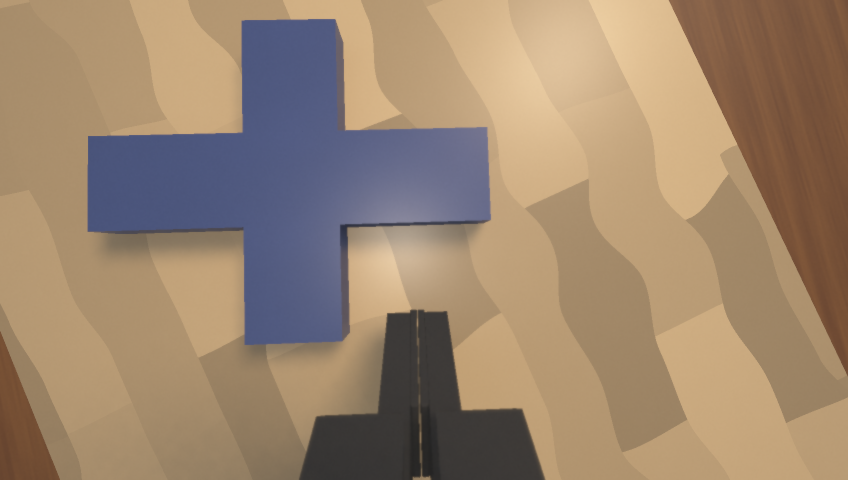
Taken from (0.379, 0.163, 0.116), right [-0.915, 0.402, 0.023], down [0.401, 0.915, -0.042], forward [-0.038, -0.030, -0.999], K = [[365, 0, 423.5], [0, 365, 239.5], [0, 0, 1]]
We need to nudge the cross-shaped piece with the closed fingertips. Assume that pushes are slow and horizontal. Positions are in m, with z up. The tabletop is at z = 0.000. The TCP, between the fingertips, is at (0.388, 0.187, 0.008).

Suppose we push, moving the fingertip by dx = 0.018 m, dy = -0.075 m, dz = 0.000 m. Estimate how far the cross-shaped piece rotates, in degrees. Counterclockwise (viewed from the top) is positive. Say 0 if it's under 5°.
0

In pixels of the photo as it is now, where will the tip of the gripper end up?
(259, 133)

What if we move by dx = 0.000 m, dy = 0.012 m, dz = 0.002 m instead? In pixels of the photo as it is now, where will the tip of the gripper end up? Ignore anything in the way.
(434, 382)

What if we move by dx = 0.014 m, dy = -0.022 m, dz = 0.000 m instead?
(344, 292)
